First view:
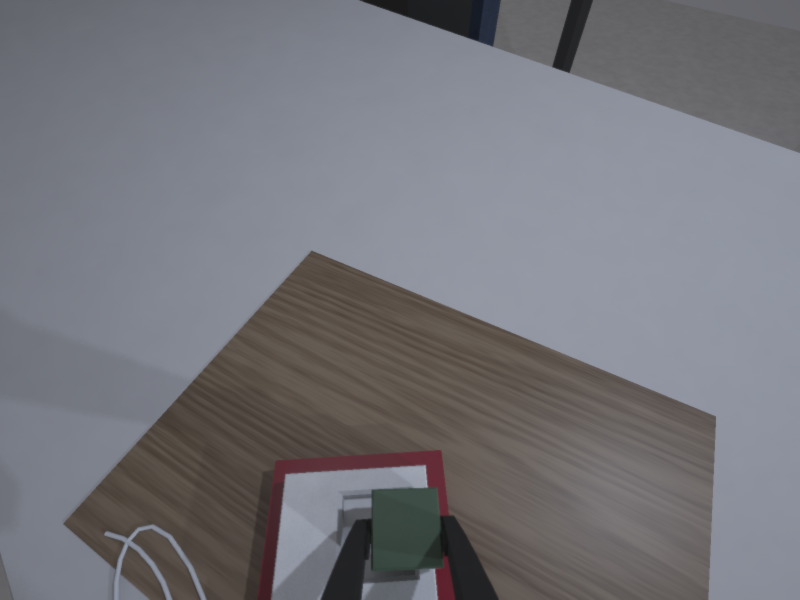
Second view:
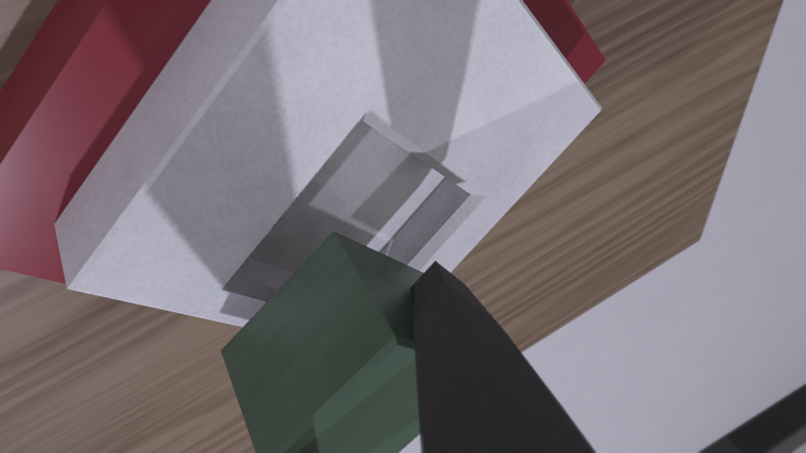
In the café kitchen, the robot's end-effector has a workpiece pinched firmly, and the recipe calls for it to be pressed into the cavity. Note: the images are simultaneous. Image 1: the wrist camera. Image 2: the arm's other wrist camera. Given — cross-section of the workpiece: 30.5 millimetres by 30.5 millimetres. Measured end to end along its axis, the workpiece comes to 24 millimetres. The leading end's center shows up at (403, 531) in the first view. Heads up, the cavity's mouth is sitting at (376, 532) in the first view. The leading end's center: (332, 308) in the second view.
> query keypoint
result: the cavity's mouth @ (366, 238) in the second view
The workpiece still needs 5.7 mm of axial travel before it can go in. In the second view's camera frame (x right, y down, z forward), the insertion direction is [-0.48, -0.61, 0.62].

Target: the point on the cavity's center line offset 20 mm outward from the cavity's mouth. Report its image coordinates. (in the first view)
(373, 528)

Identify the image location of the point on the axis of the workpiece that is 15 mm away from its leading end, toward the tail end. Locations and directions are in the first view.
(405, 528)

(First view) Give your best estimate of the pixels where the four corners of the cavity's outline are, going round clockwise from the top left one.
(341, 495), (409, 490), (415, 574), (339, 580)

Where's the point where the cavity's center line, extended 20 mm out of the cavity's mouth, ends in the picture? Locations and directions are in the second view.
(419, 310)

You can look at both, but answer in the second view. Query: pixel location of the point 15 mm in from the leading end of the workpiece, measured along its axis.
(365, 370)

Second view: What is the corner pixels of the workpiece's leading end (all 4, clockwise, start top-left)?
(331, 232), (426, 275), (333, 366), (225, 345)

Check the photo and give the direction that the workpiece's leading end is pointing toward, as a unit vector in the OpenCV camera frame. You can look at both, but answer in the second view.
[-0.45, -0.65, 0.61]

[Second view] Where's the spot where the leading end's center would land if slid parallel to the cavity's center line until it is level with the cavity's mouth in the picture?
(320, 287)

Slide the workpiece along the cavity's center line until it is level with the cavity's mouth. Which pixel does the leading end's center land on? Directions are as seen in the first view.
(403, 532)

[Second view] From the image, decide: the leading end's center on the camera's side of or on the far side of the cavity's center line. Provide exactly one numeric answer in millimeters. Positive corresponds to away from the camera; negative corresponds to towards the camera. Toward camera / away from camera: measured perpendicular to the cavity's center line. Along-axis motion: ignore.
5

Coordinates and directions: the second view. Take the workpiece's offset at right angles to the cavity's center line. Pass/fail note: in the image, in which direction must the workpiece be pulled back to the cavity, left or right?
Right

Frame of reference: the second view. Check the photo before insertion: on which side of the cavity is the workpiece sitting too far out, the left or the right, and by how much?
The left, 13 mm

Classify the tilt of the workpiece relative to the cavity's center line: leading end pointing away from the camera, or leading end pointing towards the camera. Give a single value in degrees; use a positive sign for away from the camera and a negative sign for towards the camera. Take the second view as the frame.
-1

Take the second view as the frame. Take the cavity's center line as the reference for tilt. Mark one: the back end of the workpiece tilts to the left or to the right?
left

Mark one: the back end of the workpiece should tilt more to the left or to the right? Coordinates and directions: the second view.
right

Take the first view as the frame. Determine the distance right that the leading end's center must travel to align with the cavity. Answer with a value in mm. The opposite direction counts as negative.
-14

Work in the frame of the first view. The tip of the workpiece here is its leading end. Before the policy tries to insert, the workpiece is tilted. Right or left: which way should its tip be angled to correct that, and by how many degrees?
Right, 3 degrees

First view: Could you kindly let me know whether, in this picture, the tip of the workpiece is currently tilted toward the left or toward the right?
The tip is tilted toward the left.
